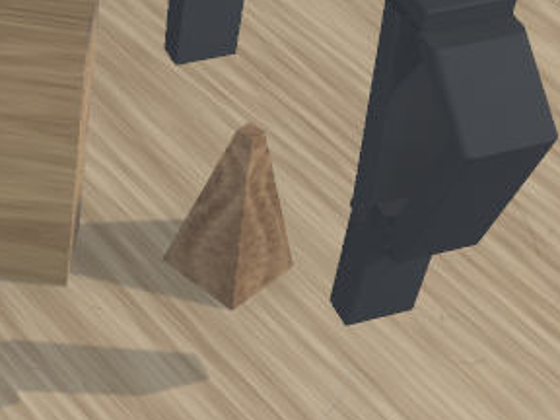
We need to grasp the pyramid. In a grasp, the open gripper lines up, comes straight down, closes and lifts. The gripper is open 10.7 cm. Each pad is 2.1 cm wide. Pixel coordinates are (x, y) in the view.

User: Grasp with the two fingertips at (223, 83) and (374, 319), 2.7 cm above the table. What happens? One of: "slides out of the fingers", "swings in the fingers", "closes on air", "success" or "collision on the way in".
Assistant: slides out of the fingers
